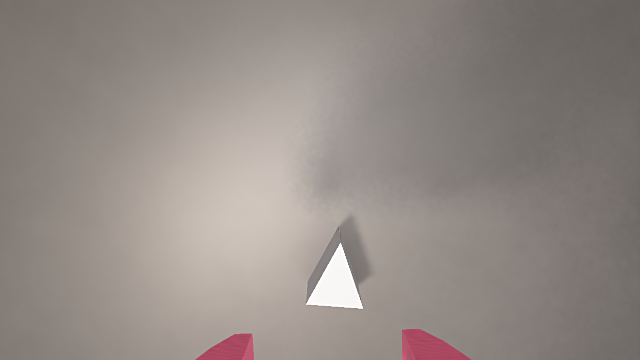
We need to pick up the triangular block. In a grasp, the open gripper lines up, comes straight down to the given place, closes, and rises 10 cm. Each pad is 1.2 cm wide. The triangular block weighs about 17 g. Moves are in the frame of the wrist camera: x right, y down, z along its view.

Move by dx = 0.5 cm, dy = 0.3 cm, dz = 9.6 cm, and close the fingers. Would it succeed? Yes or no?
Yes

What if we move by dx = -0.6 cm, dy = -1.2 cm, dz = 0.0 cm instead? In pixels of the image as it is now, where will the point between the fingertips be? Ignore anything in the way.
(311, 310)

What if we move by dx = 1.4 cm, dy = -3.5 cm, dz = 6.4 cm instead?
(352, 227)
